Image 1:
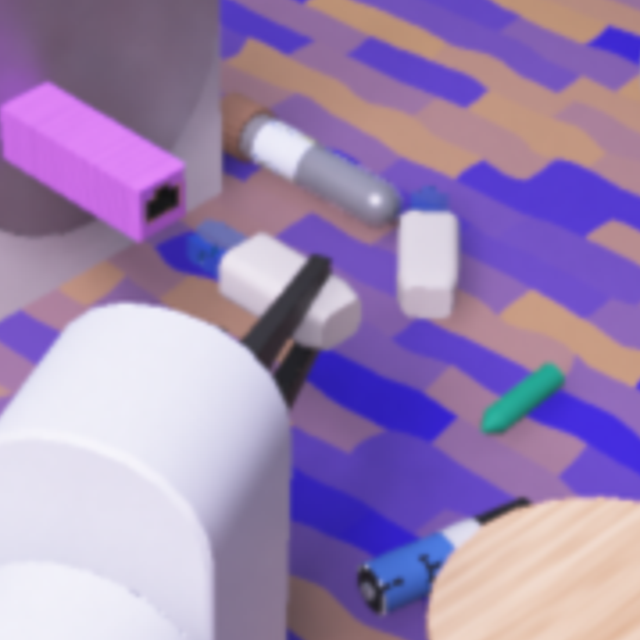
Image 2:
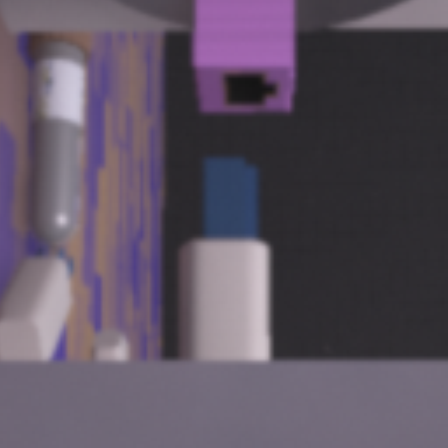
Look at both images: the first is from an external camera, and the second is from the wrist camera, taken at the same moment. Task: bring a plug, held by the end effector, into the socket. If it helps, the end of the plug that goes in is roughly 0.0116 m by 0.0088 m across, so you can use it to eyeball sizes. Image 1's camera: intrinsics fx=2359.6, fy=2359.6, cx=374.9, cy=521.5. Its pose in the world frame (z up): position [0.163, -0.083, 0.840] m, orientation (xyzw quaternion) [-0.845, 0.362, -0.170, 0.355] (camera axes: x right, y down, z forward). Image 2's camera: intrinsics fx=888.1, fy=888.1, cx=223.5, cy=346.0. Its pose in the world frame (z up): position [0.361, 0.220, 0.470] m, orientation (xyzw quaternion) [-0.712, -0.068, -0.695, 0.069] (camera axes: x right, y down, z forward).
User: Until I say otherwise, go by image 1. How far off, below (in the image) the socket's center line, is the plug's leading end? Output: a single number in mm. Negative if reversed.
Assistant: +2

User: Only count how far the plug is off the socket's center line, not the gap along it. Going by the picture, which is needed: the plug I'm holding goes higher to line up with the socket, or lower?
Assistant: higher

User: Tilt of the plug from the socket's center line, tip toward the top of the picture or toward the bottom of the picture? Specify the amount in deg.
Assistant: 0°

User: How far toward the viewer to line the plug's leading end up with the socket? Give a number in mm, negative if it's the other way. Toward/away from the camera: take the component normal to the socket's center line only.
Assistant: +2

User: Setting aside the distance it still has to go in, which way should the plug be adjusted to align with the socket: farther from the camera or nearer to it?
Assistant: Nearer
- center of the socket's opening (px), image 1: [162, 203]
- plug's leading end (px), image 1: [202, 239]
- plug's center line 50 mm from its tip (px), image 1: [341, 324]
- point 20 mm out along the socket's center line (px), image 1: [216, 236]
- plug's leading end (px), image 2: [224, 170]
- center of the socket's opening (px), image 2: [244, 90]
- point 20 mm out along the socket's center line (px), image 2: [245, 198]
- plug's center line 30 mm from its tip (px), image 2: [224, 341]
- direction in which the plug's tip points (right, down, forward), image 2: [0.00, -0.98, 0.19]
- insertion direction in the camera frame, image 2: [0.00, -0.98, 0.19]
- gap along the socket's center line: 15 mm
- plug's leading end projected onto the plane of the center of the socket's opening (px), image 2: [224, 89]
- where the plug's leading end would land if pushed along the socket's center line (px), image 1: [162, 214]
